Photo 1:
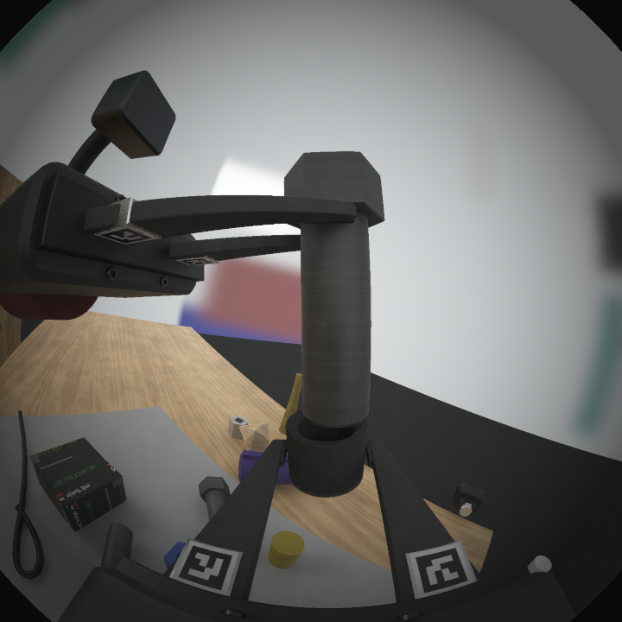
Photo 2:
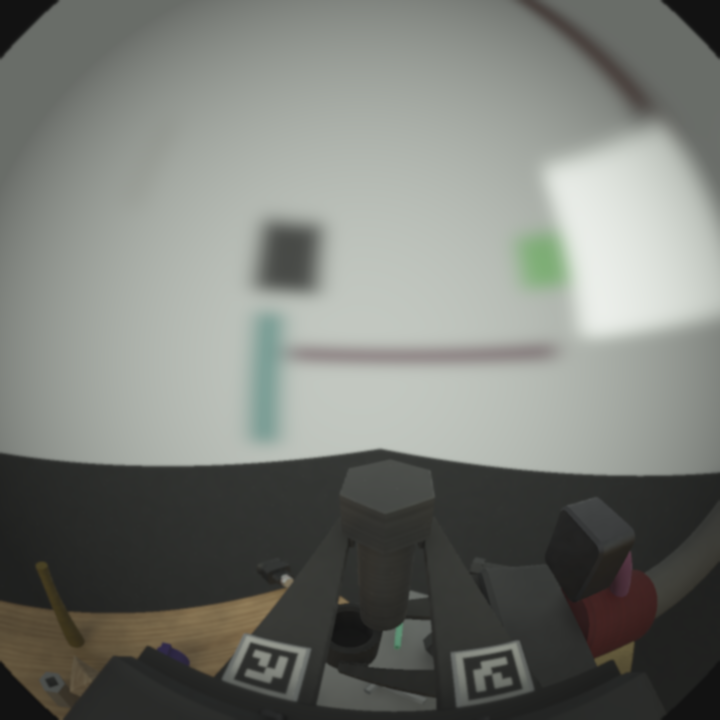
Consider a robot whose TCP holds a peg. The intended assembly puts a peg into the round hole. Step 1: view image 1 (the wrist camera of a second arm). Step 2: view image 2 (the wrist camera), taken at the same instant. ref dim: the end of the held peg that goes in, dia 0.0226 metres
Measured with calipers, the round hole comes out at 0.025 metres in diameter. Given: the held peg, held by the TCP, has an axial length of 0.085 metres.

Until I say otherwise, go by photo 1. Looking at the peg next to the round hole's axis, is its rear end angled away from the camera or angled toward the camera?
Away

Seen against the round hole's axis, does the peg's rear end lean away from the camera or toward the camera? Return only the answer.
Away

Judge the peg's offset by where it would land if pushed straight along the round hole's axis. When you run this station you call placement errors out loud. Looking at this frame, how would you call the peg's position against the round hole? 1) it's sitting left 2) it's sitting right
2

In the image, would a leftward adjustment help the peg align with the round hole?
Yes

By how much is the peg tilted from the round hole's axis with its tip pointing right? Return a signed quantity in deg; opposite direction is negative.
0

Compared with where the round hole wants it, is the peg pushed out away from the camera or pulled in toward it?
Pulled in

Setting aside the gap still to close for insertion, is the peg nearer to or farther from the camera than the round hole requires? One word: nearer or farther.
nearer
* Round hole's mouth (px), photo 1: (326, 422)
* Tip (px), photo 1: (335, 416)
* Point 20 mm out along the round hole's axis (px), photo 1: (326, 378)
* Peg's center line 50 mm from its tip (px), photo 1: (335, 268)
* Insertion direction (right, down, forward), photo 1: [0.02, 1.00, 0.08]
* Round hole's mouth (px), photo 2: (349, 627)
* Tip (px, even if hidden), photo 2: (383, 615)
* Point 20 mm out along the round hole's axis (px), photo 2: (350, 608)
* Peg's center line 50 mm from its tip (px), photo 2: (386, 552)
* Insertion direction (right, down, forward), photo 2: [-0.05, 0.99, 0.15]
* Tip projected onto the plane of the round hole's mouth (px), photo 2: (380, 625)
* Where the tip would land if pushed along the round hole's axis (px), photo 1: (335, 443)

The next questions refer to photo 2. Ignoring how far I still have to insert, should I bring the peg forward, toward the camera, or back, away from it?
I should bring it forward.
